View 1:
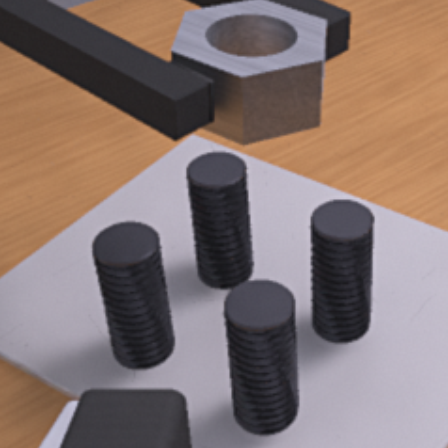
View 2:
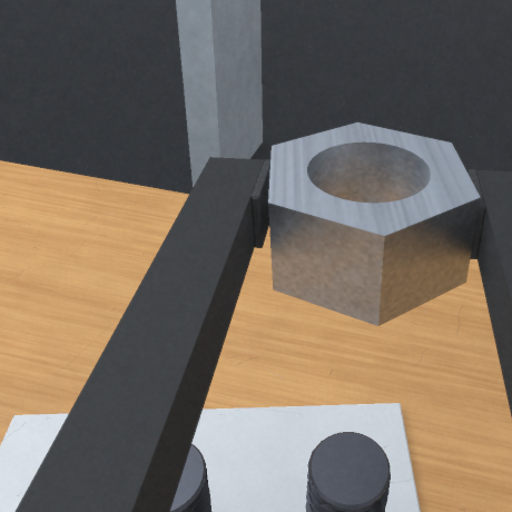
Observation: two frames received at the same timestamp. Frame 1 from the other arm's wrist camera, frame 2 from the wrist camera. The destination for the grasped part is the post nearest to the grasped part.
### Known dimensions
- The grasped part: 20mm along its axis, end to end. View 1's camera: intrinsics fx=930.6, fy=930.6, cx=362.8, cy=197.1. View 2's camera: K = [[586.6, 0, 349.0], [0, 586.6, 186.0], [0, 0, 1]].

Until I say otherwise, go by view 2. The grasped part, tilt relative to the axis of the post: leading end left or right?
right

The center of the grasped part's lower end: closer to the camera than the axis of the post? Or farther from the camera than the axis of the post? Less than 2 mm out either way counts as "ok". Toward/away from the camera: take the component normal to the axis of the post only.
ok

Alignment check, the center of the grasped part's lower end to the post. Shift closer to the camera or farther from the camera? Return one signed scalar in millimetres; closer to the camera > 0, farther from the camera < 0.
+0.6

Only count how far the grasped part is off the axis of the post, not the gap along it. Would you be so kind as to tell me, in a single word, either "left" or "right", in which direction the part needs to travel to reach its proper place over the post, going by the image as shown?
right

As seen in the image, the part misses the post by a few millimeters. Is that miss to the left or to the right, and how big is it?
To the left, 1.8 mm
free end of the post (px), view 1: (259, 302)
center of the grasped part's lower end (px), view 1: (252, 101)
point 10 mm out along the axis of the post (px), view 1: (257, 279)
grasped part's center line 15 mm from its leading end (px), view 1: (251, 53)
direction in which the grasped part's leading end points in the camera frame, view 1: [-0.06, 0.80, 0.60]
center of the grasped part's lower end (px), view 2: (364, 253)
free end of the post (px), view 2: (349, 466)
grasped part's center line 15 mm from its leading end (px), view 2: (367, 193)
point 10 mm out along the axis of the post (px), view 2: (352, 444)
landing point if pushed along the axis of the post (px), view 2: (343, 463)
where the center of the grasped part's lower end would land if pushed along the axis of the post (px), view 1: (264, 300)
